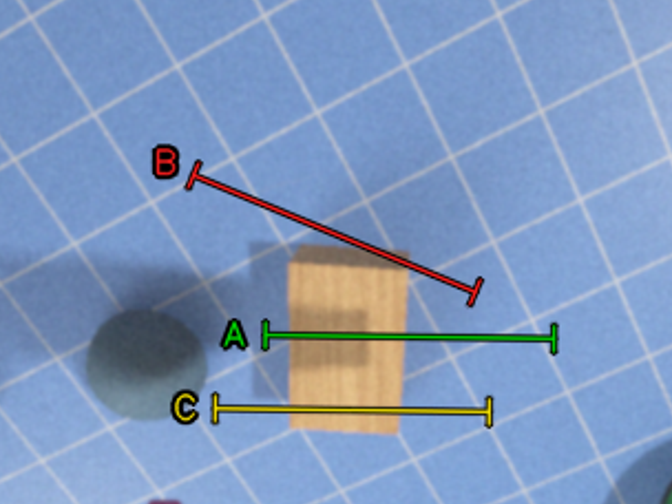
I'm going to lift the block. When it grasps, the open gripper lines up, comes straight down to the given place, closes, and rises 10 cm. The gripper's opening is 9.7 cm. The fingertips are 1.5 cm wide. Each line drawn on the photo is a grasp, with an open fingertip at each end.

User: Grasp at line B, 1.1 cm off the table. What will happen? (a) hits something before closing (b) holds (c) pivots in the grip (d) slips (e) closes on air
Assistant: d
